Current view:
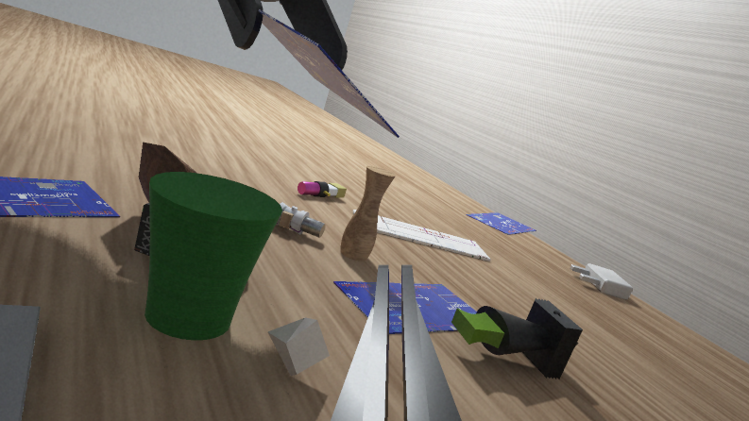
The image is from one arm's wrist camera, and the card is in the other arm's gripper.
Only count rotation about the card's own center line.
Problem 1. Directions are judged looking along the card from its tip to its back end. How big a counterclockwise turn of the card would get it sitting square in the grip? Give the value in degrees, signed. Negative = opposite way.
+23.0
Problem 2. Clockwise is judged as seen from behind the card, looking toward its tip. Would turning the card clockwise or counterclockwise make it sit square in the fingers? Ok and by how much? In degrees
23.0° clockwise
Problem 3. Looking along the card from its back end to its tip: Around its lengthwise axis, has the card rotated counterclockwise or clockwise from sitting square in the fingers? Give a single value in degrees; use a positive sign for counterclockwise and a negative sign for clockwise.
+23.0
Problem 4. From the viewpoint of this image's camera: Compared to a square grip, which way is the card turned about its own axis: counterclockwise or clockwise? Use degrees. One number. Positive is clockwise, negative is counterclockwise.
+23.0
